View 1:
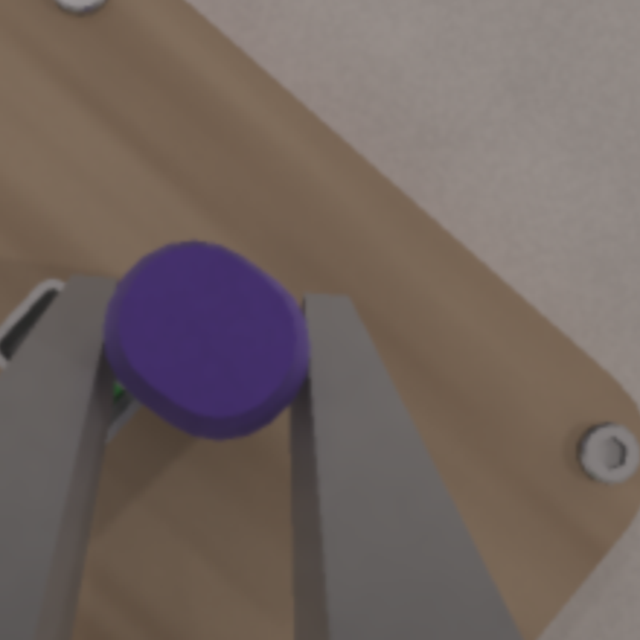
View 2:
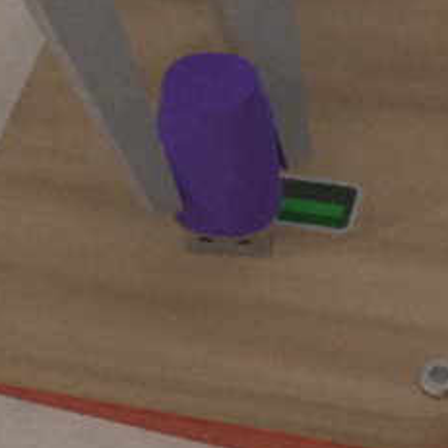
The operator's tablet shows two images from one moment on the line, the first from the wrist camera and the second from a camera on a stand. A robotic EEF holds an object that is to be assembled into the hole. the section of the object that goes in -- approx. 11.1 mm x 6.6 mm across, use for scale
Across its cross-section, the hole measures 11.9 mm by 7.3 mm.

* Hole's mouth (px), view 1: [74, 362]
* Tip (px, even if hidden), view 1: [205, 361]
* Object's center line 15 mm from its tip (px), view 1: [206, 347]
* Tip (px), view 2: [231, 236]
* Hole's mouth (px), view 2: [307, 202]
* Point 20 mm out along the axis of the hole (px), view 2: [297, 93]
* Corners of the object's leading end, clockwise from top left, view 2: [193, 214], [278, 219], [271, 259], [184, 253]
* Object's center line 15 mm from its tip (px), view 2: [220, 156]
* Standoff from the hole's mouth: 0.1 mm
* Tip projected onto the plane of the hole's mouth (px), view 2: [231, 237]
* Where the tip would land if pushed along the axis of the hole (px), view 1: [205, 361]

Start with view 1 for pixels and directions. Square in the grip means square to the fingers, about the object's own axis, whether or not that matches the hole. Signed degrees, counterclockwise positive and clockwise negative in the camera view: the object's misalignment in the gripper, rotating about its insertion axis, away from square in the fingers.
-32°

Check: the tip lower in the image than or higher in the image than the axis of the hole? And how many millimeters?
0.1 mm higher

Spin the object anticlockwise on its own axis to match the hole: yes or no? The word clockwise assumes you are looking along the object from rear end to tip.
No

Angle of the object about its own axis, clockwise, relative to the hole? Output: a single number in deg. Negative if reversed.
-6

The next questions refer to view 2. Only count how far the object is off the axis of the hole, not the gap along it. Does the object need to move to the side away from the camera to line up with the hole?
Yes

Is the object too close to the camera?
Yes.
